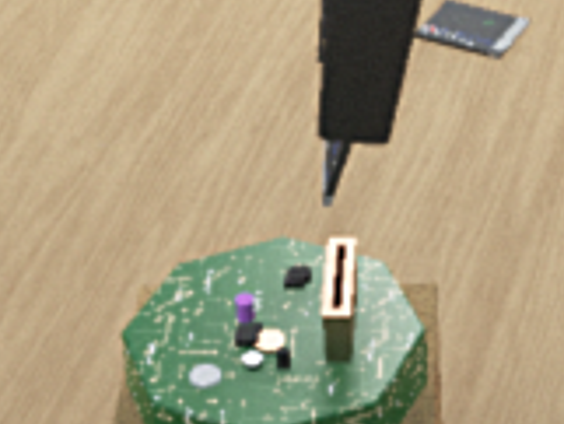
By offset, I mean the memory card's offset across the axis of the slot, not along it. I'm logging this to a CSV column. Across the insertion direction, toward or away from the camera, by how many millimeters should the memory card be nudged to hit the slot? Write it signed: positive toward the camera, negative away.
3.7
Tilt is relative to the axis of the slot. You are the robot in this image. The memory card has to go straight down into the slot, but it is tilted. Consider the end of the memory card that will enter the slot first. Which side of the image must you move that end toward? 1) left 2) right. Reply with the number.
2
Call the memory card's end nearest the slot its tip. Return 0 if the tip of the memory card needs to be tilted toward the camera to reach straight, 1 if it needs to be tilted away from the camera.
0
